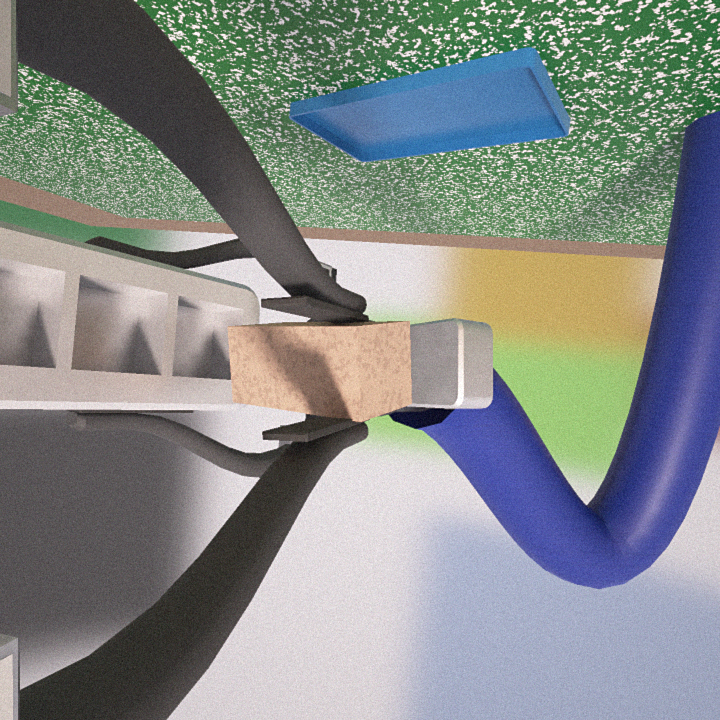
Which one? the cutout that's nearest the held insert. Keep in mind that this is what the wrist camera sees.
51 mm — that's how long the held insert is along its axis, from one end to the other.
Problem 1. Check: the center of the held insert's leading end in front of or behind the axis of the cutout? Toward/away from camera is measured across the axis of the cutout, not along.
behind
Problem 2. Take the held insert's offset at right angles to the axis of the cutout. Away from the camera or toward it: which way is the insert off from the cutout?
away
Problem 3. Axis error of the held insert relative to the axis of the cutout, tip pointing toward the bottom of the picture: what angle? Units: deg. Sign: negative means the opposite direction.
-2.6
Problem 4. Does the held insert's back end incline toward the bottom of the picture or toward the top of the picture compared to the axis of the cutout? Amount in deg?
2.6° down
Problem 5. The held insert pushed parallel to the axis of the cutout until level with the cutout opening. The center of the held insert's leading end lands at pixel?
(220, 360)
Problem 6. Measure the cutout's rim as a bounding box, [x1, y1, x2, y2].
[172, 295, 243, 380]
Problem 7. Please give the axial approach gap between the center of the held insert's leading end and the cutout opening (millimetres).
21.4
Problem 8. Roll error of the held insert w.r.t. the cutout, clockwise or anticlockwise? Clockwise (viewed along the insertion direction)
anticlockwise
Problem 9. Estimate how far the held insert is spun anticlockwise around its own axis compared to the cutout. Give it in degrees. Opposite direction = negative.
11.7
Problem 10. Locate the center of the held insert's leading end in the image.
(259, 360)
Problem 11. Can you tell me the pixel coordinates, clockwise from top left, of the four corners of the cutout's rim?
(178, 295), (243, 309), (238, 380), (172, 376)
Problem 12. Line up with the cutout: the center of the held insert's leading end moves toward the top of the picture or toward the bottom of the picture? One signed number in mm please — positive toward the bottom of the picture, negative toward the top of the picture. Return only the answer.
-7.1
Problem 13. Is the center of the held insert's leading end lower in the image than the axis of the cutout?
yes
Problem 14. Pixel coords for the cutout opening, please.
(210, 340)
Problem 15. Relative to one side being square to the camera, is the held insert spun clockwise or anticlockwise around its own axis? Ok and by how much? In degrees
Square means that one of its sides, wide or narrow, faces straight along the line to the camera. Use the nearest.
9.6° anticlockwise
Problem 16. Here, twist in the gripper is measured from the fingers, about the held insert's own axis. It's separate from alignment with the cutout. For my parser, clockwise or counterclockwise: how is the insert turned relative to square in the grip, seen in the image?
counterclockwise
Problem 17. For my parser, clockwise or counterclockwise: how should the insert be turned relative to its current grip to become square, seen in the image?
clockwise
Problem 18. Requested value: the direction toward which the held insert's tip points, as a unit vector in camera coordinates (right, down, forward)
[-0.79, -0.04, 0.61]
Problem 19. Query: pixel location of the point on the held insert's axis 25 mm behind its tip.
(315, 363)
